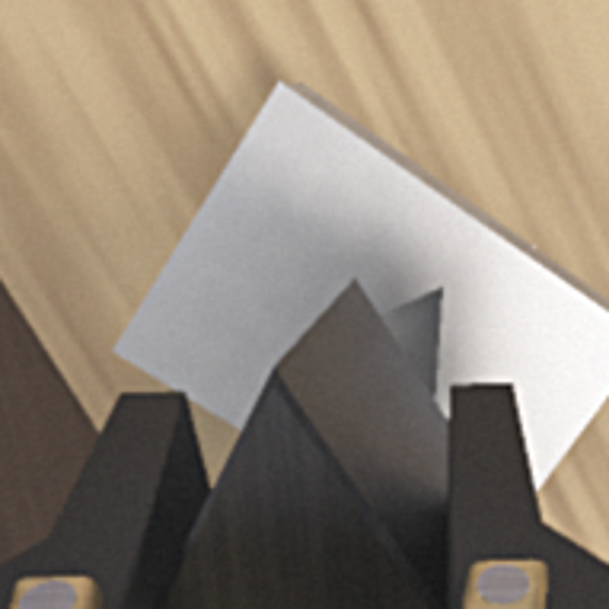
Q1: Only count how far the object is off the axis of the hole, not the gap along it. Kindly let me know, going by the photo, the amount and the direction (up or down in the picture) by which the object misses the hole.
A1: Up, 3.8 mm

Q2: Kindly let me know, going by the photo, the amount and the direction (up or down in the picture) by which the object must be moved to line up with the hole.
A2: Down, 3.8 mm

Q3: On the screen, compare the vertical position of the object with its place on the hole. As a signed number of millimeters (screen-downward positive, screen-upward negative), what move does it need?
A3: +3.8 mm

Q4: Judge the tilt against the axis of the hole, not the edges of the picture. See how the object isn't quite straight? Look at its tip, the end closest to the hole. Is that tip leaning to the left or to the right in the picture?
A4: Right

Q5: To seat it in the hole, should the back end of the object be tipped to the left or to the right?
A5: right

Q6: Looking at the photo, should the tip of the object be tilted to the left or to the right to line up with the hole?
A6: To the left.

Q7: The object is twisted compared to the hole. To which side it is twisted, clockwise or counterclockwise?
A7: Counterclockwise

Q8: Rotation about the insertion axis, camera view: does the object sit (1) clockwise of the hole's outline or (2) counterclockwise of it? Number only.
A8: 2

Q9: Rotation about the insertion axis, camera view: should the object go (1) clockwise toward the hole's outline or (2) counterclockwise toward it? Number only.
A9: 1
